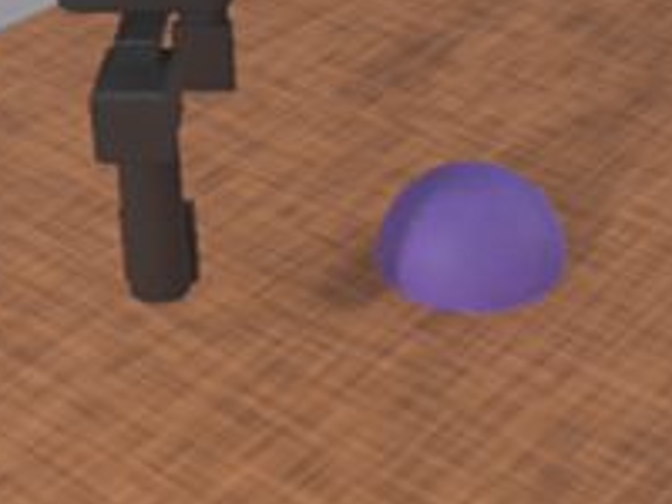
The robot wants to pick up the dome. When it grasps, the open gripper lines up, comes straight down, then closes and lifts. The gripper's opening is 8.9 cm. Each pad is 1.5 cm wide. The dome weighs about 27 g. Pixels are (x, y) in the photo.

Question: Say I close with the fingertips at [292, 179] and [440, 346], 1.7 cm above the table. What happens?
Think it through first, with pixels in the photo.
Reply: Way in: clear.
Between the pads: nothing. They close 1.0 cm to the side of it.
Answer: The fingers miss it, and close on air.
